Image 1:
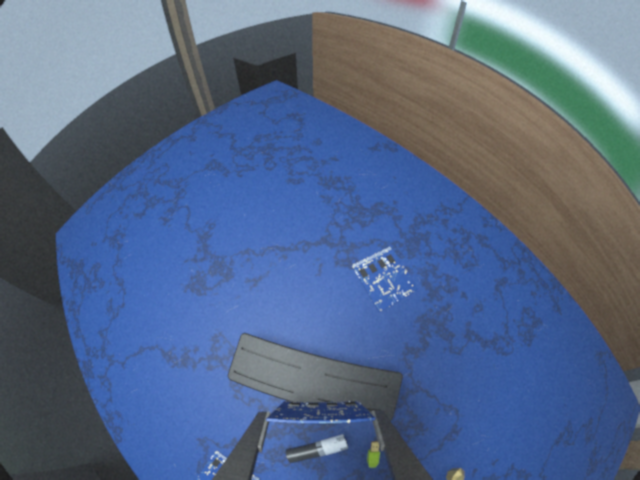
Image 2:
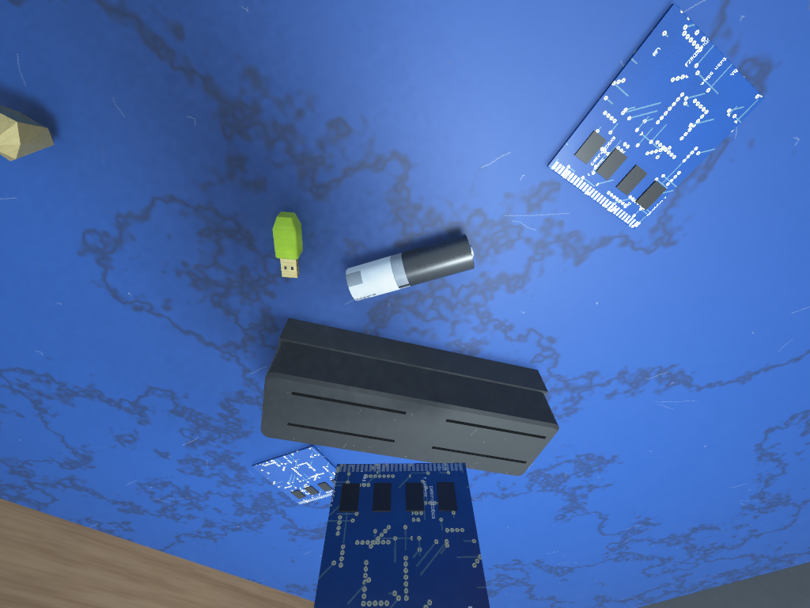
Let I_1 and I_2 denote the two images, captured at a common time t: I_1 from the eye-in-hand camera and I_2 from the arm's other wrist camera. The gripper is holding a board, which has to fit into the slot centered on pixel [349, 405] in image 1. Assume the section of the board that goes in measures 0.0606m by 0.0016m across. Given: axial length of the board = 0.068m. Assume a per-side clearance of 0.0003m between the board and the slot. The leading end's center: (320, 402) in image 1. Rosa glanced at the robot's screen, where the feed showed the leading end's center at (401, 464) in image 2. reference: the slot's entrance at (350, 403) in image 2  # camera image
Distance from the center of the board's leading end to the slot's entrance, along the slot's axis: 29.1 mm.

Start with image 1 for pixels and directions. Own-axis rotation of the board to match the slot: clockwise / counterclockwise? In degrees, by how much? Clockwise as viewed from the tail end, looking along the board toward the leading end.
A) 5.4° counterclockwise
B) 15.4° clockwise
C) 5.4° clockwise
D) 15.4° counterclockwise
B

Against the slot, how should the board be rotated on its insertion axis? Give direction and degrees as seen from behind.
Clockwise 15.4°

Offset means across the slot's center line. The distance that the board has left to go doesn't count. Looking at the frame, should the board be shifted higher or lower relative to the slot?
Lower

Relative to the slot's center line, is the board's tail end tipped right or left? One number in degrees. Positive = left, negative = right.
0.0
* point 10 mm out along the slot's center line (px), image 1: (351, 407)
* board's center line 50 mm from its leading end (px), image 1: (320, 415)
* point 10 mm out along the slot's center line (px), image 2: (348, 419)
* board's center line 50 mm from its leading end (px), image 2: (401, 595)
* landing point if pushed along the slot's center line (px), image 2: (401, 414)
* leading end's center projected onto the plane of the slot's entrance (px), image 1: (320, 397)

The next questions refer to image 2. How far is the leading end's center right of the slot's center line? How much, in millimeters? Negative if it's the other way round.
27.4

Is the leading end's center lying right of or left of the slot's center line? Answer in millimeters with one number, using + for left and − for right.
-27.4
